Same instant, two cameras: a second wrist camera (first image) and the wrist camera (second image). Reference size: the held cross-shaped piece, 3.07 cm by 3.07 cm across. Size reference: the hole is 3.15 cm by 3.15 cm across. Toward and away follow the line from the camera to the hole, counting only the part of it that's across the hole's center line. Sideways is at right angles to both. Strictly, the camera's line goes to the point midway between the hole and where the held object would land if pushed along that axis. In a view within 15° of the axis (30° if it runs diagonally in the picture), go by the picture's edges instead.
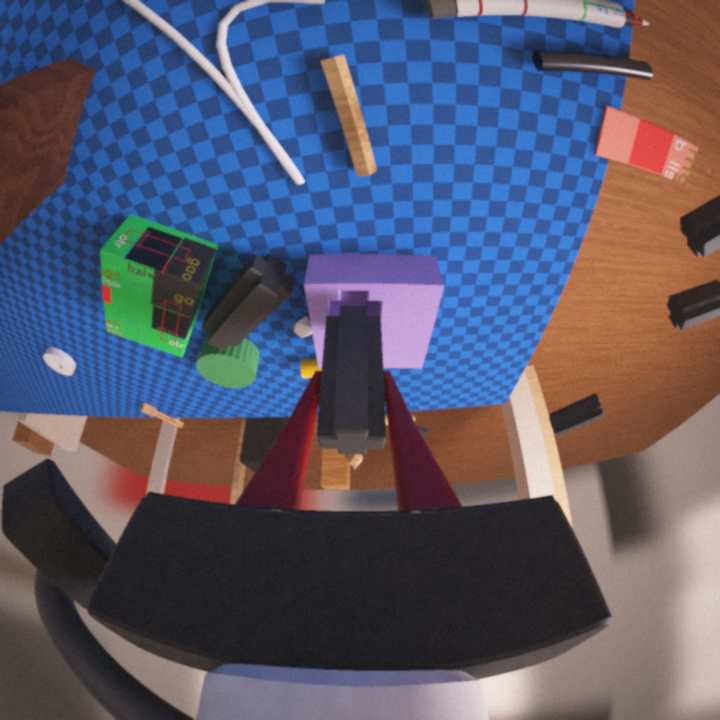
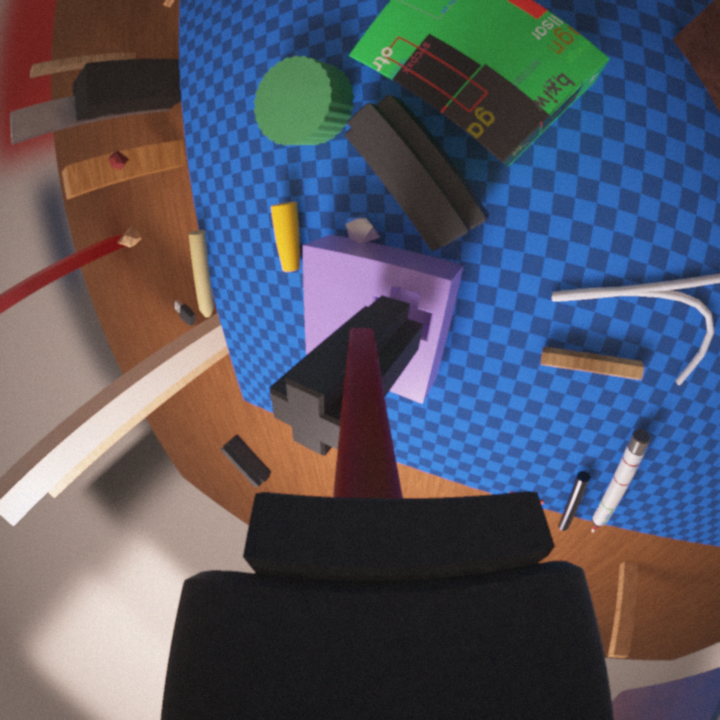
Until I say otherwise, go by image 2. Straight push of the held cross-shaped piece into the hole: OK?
Yes. It's lined up and straight, so push it straight in.

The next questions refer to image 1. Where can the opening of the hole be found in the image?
[353, 310]

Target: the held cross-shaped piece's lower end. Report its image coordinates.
[353, 323]

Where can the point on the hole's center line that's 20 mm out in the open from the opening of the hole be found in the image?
[353, 336]

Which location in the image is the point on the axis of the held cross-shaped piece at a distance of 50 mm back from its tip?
[352, 399]

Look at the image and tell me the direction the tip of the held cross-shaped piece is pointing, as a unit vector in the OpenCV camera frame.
[0.00, -0.83, 0.55]

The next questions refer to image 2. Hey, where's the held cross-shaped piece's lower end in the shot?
[393, 326]

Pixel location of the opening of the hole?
[400, 317]

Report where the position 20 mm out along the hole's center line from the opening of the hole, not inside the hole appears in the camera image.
[384, 335]

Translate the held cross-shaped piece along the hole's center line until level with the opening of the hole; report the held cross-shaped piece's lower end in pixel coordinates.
[400, 317]

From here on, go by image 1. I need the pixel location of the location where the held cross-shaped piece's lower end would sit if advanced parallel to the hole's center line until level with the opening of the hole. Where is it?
[353, 310]

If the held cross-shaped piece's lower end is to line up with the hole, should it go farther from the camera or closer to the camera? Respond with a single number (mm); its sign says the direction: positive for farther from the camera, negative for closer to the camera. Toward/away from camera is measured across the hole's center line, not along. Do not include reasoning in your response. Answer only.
0.0
